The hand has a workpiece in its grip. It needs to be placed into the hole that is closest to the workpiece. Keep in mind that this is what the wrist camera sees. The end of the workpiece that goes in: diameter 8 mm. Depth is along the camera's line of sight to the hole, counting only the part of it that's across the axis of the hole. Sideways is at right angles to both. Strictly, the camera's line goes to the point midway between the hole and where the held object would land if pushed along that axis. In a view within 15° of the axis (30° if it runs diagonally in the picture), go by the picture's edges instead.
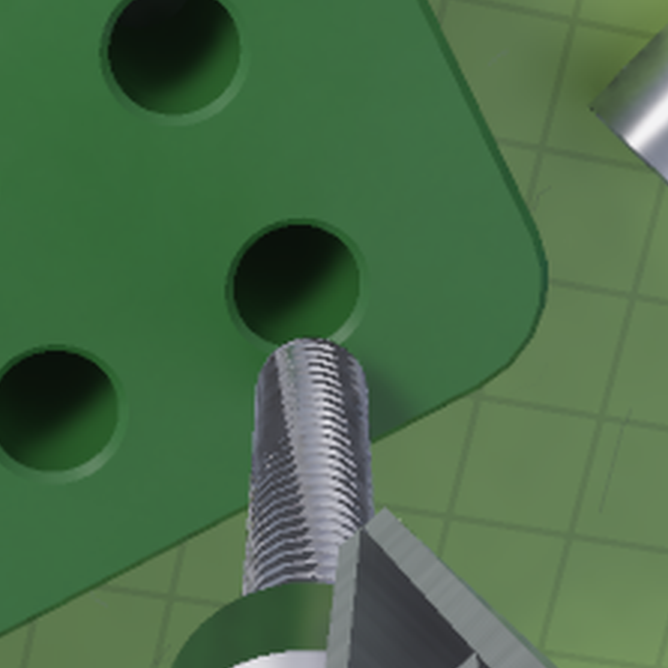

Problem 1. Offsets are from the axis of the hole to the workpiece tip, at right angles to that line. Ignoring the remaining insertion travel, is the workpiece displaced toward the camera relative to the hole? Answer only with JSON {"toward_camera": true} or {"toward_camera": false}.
{"toward_camera": false}
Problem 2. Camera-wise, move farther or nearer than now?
Nearer
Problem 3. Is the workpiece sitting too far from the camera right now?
Yes
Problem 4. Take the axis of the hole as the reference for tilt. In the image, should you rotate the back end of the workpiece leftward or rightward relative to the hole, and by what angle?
Rightward, 9°
